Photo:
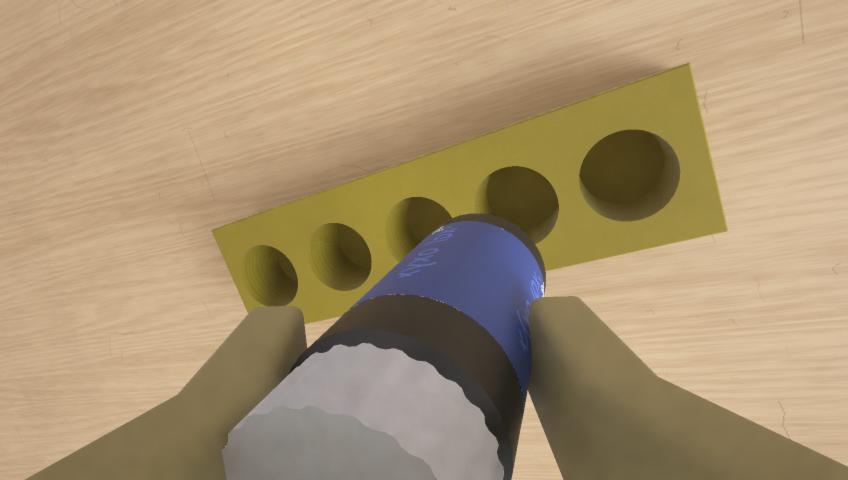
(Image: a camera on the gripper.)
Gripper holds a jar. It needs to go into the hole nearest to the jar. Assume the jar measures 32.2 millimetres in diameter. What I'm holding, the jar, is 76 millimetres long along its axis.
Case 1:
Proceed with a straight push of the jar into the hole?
Yes. It's lined up and straight, so slide it straight in.
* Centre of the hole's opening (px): [514, 208]
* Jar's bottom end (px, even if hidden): [481, 273]
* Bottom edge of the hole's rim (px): [512, 248]
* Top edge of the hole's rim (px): [517, 166]
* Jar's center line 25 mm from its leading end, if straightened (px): [458, 316]
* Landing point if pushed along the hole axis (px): [514, 208]
